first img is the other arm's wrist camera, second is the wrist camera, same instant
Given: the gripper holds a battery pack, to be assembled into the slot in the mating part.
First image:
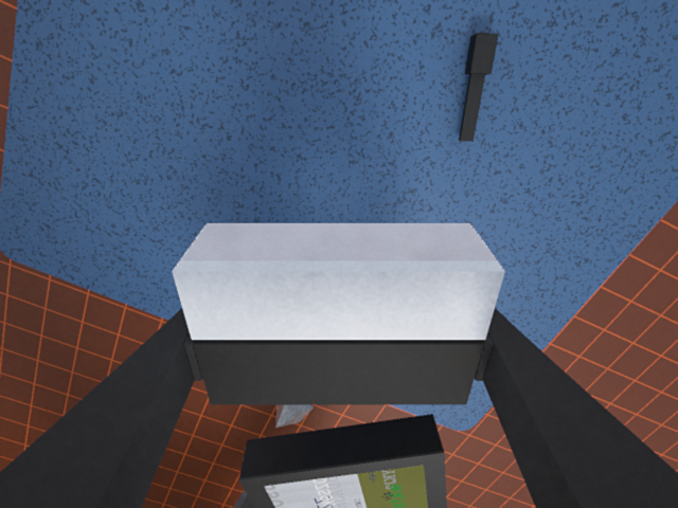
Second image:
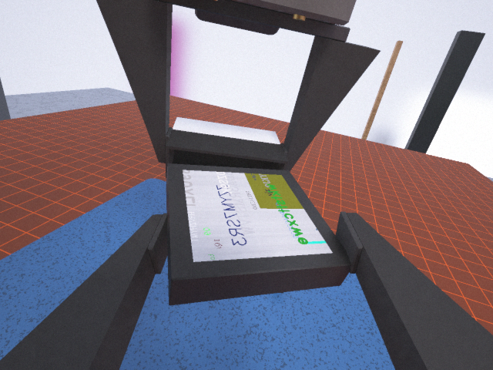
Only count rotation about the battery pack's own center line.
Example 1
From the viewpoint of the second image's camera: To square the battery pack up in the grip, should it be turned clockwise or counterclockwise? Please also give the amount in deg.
14.6° counterclockwise
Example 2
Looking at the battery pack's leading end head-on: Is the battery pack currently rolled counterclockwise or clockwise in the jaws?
Counterclockwise
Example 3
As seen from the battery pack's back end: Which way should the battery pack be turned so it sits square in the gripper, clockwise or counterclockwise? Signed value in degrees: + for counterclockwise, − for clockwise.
+14.6
